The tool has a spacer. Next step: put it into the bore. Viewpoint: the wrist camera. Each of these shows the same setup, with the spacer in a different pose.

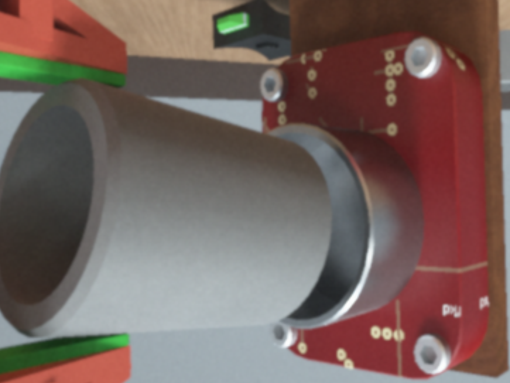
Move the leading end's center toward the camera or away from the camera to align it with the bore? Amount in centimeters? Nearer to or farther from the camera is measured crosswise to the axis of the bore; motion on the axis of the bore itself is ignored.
Away, 0.04 cm
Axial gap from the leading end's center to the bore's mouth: 0.61 cm

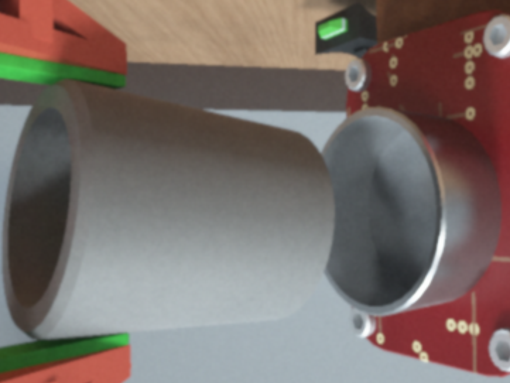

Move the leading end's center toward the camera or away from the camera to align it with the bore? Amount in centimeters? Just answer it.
Toward, 0.61 cm
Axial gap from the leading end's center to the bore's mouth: 1.30 cm
